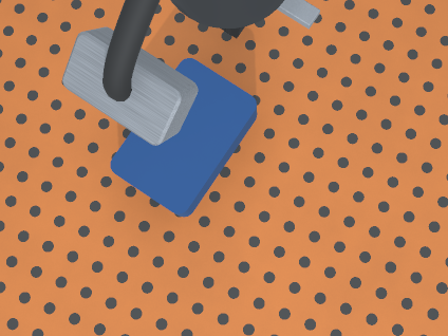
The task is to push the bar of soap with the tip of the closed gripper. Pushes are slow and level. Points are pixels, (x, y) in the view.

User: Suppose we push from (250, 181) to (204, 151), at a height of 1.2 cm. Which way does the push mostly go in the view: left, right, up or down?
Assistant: left

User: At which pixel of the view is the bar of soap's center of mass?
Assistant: (186, 138)

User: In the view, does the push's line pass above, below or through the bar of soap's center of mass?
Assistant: Through it

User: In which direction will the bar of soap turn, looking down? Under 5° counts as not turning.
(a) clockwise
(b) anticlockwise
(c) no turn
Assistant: c
